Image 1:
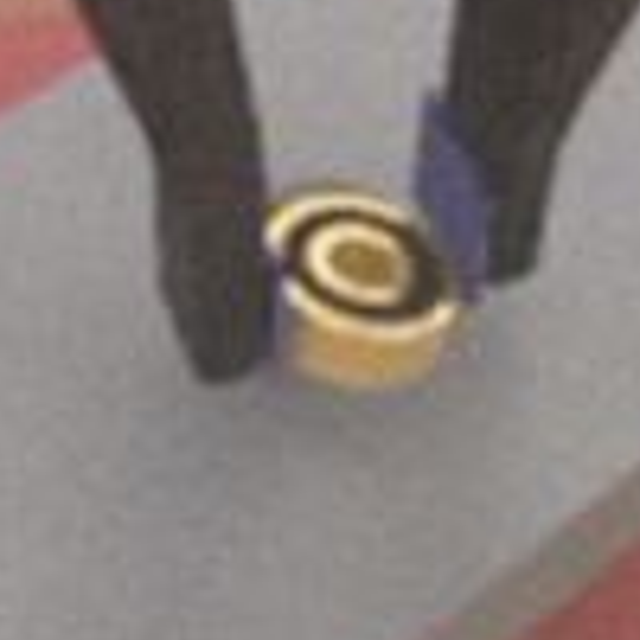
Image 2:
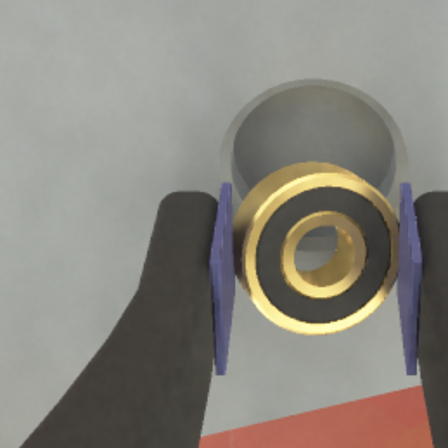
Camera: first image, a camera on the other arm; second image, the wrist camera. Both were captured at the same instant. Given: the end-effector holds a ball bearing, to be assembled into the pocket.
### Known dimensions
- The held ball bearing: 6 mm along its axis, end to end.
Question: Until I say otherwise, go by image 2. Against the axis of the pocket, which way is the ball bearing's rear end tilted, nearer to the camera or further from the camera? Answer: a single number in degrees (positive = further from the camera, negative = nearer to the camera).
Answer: -13
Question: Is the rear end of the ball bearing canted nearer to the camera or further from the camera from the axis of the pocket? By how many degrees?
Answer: 13° nearer
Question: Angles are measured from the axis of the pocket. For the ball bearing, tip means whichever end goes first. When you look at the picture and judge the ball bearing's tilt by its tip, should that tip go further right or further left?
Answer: The tip should go further right.
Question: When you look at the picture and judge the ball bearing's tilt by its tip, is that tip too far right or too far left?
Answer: The tip is too far left.
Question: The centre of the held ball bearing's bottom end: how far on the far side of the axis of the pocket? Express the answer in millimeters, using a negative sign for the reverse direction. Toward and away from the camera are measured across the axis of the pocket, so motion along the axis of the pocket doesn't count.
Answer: 6.1
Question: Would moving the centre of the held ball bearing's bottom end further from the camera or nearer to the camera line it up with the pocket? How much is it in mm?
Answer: 6.1 mm nearer
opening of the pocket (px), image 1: (321, 276)
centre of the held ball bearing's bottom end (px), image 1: (346, 314)
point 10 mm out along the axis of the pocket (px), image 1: (326, 212)
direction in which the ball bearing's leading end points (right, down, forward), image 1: [-0.23, 0.85, 0.47]
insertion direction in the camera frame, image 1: [-0.06, 0.68, 0.73]
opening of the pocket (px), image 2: (313, 168)
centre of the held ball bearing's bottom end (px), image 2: (308, 241)
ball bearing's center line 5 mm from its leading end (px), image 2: (323, 254)
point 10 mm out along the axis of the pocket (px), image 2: (313, 214)
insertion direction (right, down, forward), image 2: [0.00, -0.50, 0.86]
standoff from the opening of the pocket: 4.1 mm
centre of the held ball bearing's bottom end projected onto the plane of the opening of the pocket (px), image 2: (308, 222)
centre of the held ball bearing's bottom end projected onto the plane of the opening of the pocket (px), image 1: (343, 339)
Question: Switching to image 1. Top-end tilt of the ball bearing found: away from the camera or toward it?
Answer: The top end is tilted 18° away from the camera.
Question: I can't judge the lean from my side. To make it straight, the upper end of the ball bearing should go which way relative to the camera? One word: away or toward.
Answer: toward
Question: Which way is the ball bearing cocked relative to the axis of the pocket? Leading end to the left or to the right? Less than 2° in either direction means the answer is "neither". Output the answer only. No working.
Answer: left
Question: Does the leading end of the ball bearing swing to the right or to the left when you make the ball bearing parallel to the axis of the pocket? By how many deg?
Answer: 9° right
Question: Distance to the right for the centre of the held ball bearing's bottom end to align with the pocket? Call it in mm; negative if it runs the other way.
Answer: -2.3
